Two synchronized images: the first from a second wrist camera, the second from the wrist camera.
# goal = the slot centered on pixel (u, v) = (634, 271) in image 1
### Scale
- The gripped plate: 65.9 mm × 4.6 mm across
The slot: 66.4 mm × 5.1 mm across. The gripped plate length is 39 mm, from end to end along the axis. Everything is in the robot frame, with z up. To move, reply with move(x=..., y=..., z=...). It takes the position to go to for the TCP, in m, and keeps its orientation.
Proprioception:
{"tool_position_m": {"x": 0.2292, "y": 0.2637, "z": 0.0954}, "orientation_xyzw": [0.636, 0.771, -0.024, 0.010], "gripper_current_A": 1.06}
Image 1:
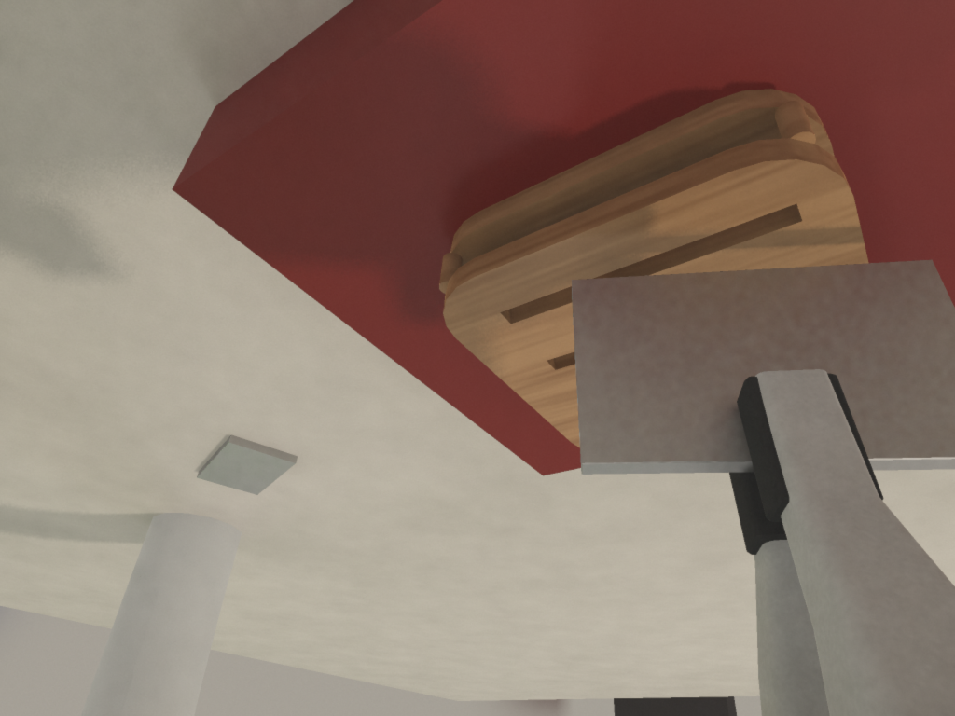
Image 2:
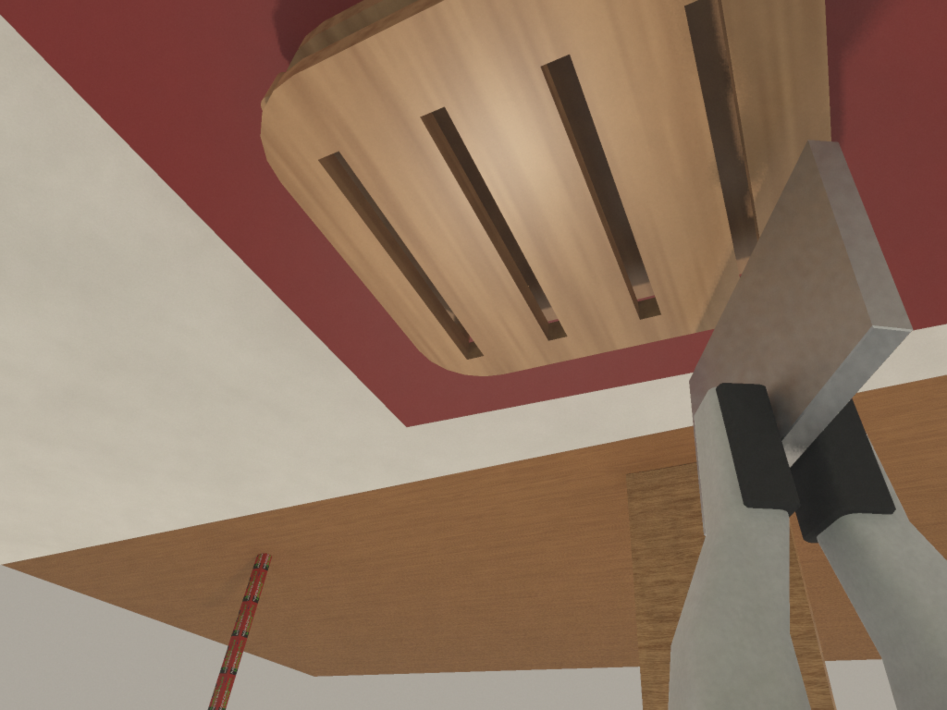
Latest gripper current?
1.06 A
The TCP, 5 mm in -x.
move(x=0.2242, y=0.2637, z=0.0954)
